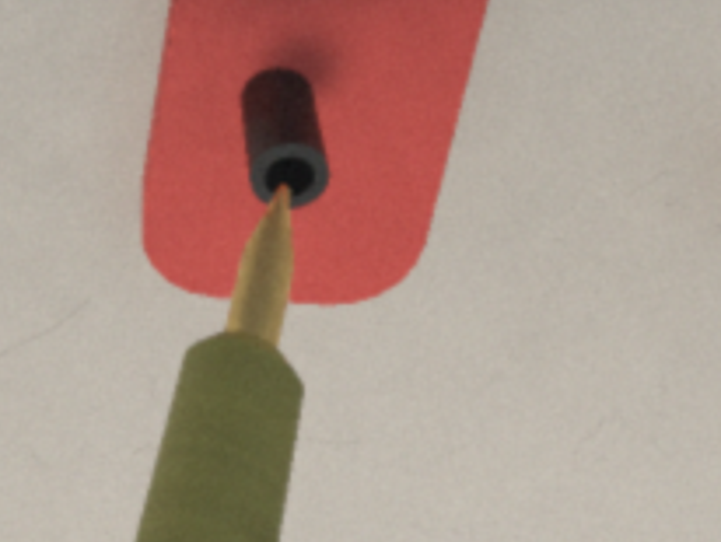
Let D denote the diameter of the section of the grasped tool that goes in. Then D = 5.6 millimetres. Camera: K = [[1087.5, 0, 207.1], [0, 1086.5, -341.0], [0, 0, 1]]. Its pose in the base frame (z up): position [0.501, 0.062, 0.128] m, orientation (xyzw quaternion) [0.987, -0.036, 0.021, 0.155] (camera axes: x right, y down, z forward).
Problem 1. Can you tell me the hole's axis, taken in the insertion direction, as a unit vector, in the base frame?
[0.00, 0.00, -1.00]

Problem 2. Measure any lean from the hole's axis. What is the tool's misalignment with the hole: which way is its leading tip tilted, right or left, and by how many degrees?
Right, 19 degrees

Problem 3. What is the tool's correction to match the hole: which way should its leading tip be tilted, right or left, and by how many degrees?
Left, 19 degrees

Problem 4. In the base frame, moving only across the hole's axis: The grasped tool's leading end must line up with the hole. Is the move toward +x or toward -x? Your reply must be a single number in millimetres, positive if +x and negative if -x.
1

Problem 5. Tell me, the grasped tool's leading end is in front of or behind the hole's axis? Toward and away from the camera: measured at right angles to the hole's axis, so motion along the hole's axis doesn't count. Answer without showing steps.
In front

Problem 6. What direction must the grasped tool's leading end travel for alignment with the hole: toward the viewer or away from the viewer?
Away

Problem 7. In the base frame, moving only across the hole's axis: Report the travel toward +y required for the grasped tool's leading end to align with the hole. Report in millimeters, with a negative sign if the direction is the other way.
-7

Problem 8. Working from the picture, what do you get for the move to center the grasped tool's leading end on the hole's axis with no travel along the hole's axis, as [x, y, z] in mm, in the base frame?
[1.4, -6.7, 0.0]

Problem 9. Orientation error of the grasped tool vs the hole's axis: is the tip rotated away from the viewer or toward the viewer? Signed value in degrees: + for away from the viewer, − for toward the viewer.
-9

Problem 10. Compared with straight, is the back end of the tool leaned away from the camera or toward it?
Away from the camera
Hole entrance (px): (289,177)
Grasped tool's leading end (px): (283,187)
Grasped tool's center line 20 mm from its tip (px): (244,371)
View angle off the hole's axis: 44 deg
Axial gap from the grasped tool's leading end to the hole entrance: 9 mm
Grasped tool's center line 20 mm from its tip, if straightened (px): (309,350)
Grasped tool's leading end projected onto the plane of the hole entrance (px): (275,133)
